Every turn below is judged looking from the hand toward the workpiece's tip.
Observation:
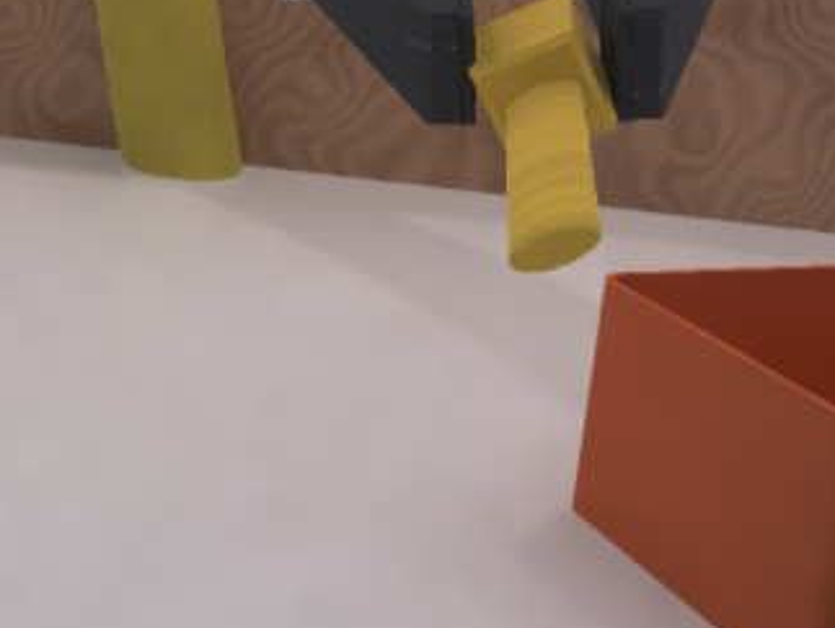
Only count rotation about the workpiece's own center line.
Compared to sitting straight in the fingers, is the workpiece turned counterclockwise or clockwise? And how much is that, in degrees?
clockwise, 24 deg
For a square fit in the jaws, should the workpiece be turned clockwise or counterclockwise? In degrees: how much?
counterclockwise, 24 deg
